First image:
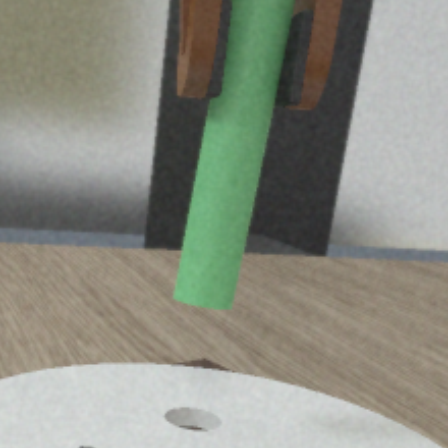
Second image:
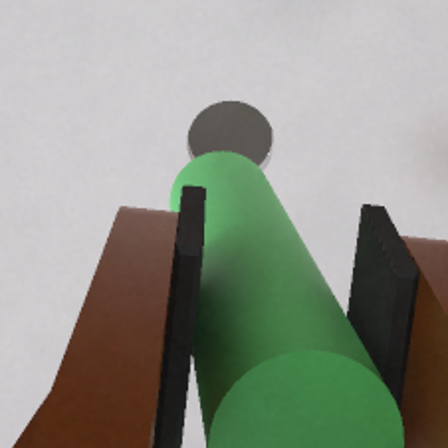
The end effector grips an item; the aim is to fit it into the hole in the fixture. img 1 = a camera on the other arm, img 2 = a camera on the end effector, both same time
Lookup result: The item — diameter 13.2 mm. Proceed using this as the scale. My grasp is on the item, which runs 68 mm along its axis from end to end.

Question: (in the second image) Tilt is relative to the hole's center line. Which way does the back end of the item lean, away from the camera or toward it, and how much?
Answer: Toward the camera, 4.3 degrees.
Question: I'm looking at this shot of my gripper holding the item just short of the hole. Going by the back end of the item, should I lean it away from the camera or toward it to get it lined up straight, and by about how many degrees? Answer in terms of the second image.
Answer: Away from the camera, 4.3°
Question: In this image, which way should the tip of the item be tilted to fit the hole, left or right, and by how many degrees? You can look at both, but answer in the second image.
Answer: Right, 5.0 degrees
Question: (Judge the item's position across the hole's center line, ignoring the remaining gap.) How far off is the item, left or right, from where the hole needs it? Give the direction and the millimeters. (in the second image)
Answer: 1.5 mm left
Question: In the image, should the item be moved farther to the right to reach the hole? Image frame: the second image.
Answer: Yes
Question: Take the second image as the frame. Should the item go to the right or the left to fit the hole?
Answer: It should go to the right.
